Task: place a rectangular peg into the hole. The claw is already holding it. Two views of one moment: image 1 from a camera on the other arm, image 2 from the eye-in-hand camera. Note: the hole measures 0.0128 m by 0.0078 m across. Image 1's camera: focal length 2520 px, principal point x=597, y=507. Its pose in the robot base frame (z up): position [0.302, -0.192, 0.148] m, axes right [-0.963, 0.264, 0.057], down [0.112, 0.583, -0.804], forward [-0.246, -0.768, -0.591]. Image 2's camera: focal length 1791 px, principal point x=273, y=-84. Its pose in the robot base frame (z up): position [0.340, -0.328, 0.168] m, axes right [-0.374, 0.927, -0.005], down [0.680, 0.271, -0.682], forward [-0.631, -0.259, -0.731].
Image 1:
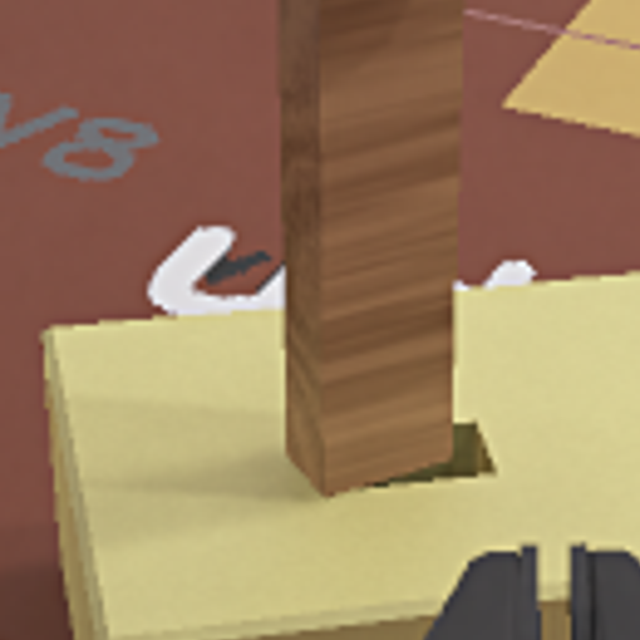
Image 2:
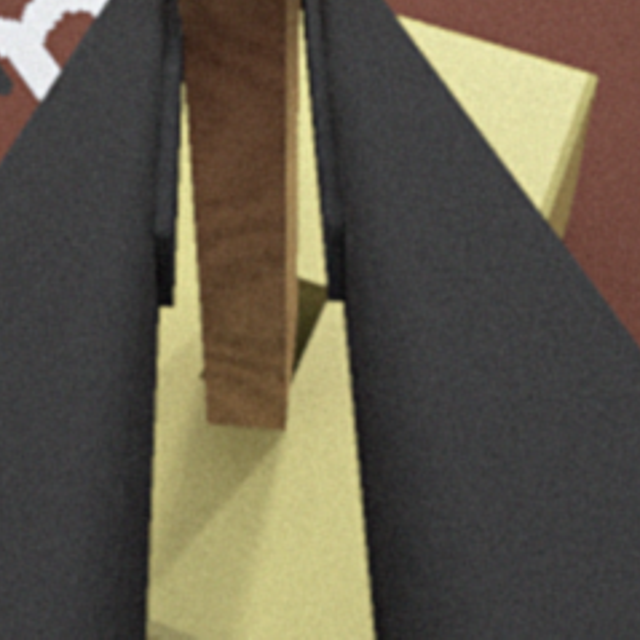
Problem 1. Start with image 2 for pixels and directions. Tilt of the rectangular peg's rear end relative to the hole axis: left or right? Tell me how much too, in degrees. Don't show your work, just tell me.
0 deg
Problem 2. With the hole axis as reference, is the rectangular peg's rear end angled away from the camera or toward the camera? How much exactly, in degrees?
0 deg
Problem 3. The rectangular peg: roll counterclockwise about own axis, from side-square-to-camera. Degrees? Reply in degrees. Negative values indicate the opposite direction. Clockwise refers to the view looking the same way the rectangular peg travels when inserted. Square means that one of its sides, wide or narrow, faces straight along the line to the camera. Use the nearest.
-7
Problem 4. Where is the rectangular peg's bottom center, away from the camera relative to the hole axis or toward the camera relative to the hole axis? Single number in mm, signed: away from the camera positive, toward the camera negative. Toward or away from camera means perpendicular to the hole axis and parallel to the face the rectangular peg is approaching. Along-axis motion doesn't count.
-3.5
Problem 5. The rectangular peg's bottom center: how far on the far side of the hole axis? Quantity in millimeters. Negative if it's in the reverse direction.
-3.5
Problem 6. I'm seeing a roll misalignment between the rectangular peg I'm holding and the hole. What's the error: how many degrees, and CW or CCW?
17° CCW
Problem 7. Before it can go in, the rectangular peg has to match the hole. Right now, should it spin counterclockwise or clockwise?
clockwise
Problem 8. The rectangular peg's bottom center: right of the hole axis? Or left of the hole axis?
left
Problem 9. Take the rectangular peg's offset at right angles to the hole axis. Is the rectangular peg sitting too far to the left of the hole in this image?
Yes
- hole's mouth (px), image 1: x=412, y=455
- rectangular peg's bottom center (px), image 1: x=369, y=460
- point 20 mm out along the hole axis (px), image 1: x=415, y=247
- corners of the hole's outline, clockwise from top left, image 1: x=327, y=437, x=476, y=421, x=497, y=474, x=345, y=491
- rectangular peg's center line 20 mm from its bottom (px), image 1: x=370, y=251
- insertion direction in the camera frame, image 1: [-0.06, 0.80, 0.59]
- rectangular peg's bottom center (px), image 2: x=253, y=367
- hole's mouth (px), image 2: x=266, y=332
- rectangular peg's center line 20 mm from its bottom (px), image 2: x=250, y=241
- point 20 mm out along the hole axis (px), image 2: x=265, y=205
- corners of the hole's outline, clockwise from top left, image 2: x=253, y=260, x=333, y=288, x=280, y=408, x=198, y=377
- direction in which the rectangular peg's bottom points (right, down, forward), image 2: [0.00, 0.68, 0.73]
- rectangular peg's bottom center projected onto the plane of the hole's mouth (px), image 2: x=253, y=367
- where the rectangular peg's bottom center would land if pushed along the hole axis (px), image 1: x=369, y=461
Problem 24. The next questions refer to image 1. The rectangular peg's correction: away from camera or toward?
Away from the camera.
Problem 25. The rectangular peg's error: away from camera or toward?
Toward the camera.
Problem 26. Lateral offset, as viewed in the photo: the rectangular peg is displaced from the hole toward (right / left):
Left
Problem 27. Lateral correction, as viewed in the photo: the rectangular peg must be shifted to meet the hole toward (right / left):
Right
